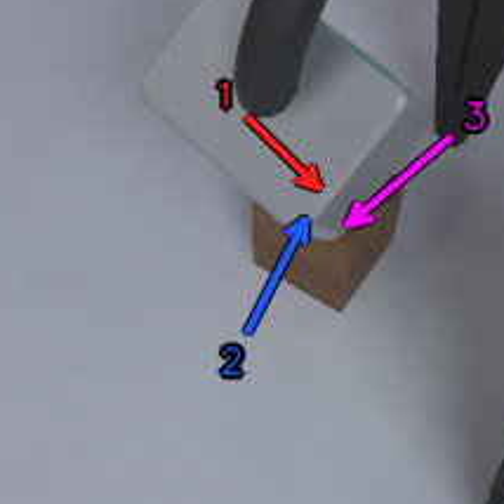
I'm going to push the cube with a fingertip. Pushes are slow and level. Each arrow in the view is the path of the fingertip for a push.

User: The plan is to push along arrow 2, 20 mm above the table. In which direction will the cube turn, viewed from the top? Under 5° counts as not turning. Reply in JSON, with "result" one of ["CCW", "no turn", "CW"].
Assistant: {"result": "CW"}
